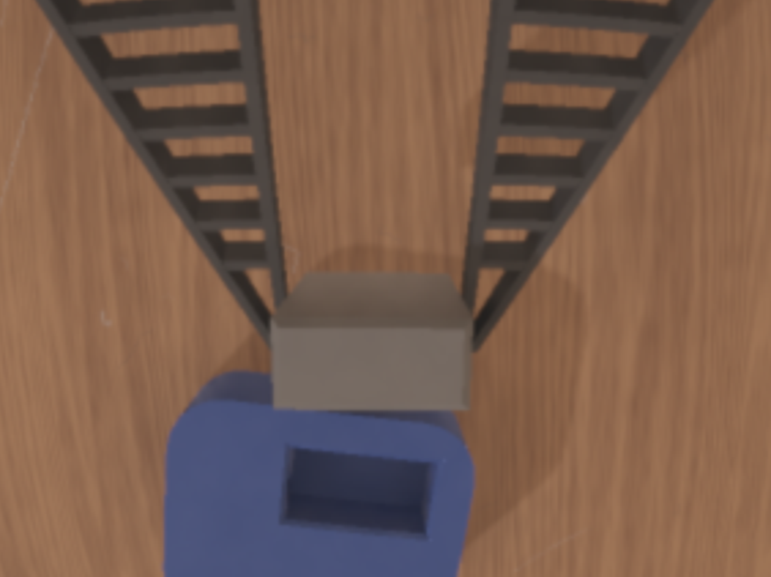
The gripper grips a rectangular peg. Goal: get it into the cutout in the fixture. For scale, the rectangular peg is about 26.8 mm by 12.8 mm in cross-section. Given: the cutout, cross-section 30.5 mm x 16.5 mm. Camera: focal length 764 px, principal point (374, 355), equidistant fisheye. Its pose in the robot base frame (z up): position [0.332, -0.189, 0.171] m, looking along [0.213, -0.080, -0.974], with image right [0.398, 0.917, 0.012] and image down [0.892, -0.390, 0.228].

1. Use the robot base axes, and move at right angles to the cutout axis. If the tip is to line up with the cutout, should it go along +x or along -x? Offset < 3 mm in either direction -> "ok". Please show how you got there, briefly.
Move right ≈ -3.9 mm, along [0.39, 0.92, 0.00]
Move to the far side ≈ 40.0 mm, along [0.92, -0.39, 0.00]
x: -3.9 × 0.39 + 40.0 × 0.92 = 35.3 mm
=> +x
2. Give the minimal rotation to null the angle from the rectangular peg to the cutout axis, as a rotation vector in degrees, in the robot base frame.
[-2, 0, 0]
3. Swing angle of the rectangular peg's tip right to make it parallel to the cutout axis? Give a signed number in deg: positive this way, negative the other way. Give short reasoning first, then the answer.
Tip at (377, 304)
30 mm back along its center line: (373, 339)
If it were straight, that would be at (380, 336)
The difference has a component of 6.4 px left
At about 6.57 px/mm, that's 6.4 / 6.57 = 1.0 mm
Its rear end leans asin(1.0 / 30) = 2° that way, so its tip points right
=> -2
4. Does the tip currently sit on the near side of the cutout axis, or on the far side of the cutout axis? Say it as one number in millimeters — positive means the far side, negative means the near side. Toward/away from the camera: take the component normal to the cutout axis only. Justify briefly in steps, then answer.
Tip at (377, 304), cutout at (359, 493)
Gap along the axis ≈ 2.5 mm
Pushed straight in, it lands at (377, 302)
Its miss has a component of 191.6 px to the near side
Scale that way ≈ 4.8 px/mm
Offset = 191.6 / 4.8 = 39.9 mm
=> -39.9
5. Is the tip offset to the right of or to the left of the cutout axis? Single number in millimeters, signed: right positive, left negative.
+3.9
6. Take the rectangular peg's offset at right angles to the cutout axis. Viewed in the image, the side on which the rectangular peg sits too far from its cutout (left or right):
Right
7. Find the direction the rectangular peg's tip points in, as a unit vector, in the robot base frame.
[0.00, 0.04, -1.00]
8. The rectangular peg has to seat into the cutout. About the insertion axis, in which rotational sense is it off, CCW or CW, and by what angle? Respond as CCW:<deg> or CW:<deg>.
CCW:7
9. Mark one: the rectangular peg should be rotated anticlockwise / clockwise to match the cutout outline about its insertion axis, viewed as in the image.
clockwise
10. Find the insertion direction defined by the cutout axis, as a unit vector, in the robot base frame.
[0.00, 0.00, -1.00]
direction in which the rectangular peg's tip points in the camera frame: [0.02, -0.24, 0.97]
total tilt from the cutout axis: 2°
